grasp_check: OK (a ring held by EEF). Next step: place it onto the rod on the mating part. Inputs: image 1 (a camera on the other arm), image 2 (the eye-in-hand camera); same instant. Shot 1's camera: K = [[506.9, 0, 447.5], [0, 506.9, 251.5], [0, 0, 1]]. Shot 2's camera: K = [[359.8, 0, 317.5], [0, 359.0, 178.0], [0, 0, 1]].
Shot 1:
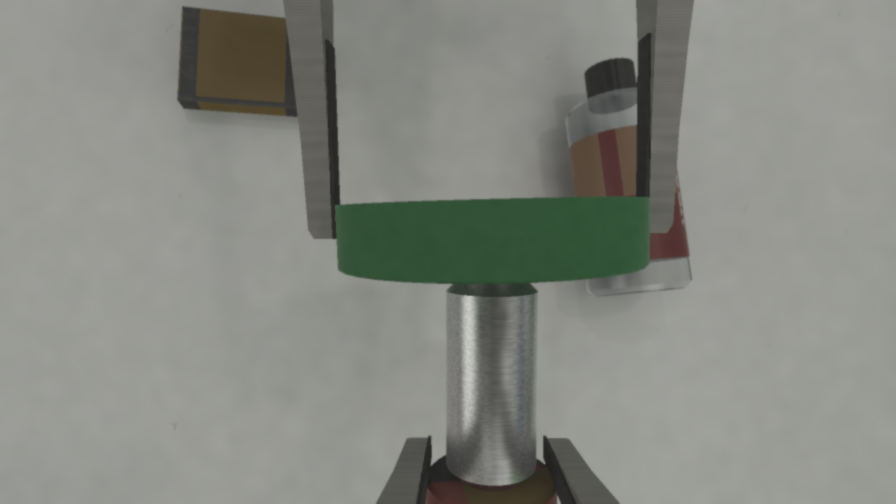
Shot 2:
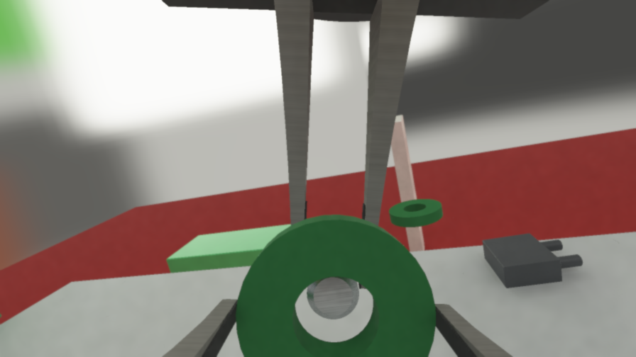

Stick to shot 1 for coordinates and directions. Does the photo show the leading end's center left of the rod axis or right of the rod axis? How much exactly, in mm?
0 mm

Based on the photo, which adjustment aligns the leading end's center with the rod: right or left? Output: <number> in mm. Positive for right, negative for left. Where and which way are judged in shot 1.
0

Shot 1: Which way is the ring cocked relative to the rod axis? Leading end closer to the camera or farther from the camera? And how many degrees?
Farther, 1 deg

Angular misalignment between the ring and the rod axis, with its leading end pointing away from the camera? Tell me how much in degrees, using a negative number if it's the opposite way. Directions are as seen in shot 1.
1

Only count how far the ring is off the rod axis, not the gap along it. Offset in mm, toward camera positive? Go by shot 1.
-1 mm

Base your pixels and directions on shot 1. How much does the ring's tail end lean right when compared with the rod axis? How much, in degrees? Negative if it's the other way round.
-1
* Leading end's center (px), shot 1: (489, 263)
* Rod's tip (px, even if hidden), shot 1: (491, 278)
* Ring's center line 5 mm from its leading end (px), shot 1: (488, 232)
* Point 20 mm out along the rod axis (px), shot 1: (492, 154)
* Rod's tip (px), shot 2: (333, 296)
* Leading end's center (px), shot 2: (334, 303)
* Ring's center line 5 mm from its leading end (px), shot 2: (334, 311)
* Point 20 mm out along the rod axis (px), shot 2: (334, 330)
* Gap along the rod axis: 2 mm
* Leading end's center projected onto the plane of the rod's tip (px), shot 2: (334, 300)
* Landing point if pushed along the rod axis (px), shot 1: (489, 277)

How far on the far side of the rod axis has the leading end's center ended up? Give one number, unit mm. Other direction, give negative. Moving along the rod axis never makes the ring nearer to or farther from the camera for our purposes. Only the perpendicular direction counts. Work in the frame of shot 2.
1

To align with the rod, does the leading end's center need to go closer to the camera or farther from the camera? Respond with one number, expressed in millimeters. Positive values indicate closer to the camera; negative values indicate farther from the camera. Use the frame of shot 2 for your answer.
1

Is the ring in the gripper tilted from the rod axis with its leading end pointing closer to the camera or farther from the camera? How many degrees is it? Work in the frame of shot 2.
Farther, 1 deg

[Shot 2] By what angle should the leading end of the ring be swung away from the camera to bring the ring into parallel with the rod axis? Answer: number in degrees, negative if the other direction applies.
-1
